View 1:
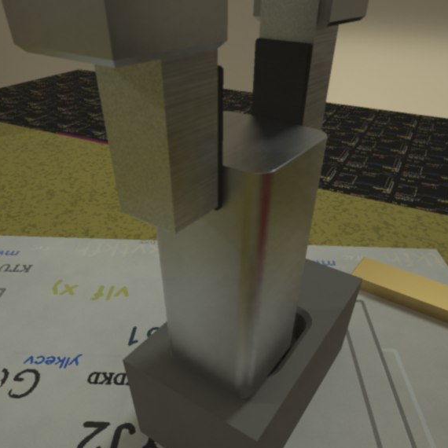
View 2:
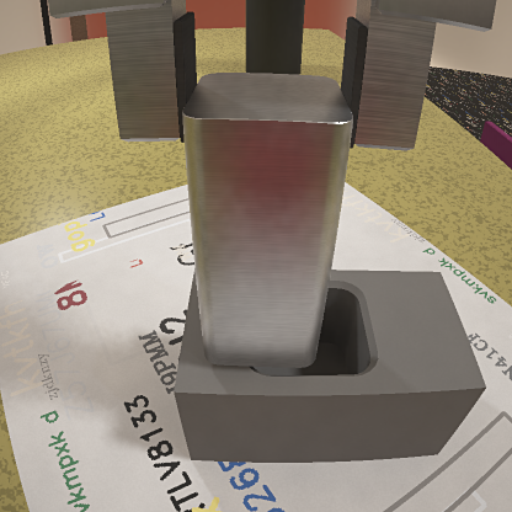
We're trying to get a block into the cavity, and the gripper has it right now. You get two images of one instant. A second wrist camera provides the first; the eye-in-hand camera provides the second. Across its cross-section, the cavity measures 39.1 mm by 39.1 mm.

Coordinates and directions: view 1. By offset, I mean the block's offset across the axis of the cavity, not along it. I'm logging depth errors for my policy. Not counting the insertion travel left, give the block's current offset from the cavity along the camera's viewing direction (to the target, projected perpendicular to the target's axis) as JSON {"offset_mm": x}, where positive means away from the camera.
{"offset_mm": -15.1}

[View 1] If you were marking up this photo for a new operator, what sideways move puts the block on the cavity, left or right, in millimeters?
Right, 5.5 mm
